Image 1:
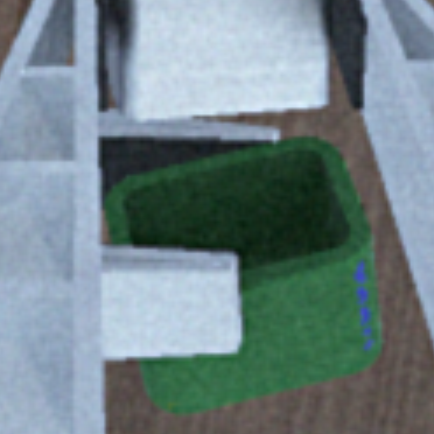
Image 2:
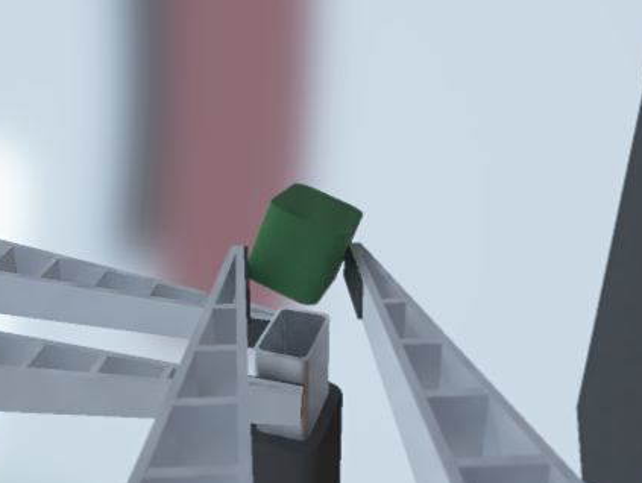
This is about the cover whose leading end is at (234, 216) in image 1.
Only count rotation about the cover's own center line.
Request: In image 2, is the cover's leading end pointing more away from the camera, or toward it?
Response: Away
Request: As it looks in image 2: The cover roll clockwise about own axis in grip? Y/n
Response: Yes
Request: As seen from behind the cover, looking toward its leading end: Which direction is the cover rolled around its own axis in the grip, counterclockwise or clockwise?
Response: Clockwise
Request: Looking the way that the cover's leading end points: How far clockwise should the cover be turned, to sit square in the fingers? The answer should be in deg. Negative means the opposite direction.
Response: -21.6
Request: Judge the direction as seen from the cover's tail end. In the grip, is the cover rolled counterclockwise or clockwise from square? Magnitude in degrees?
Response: Clockwise, 21.6 deg
